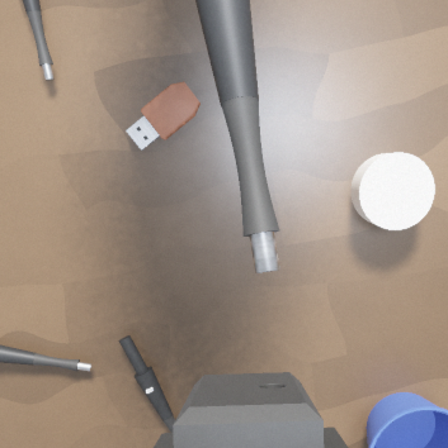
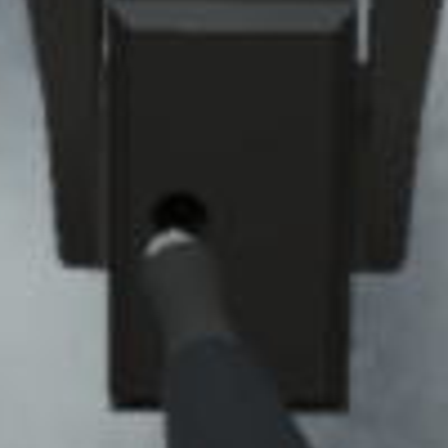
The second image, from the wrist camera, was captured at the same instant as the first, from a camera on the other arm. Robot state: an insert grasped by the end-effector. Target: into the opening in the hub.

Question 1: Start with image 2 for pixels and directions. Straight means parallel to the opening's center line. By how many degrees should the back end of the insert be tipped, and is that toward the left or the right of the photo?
8°, toward the left.
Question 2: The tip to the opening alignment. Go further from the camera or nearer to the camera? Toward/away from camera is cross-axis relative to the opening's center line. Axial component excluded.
Further
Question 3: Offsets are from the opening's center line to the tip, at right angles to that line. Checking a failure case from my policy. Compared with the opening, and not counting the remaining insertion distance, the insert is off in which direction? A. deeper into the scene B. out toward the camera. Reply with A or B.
B
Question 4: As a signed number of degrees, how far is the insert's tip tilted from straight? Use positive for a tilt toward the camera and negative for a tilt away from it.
-2°
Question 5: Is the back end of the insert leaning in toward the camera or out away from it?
toward
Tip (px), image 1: (267, 271)
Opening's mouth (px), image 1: (272, 385)
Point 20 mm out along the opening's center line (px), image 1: (269, 278)
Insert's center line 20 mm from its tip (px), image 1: (249, 159)
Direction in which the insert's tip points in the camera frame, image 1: [0.16, 0.98, 0.06]
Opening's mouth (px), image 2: (180, 220)
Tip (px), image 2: (173, 256)
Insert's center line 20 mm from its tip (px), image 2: (197, 336)
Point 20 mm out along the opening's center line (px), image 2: (169, 288)
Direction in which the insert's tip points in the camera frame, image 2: [-0.17, -0.22, 0.96]
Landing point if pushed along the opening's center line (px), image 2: (184, 187)
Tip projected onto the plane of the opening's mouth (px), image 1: (270, 388)
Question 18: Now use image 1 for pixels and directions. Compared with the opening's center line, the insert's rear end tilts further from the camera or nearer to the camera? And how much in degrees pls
Nearer, 1 degree
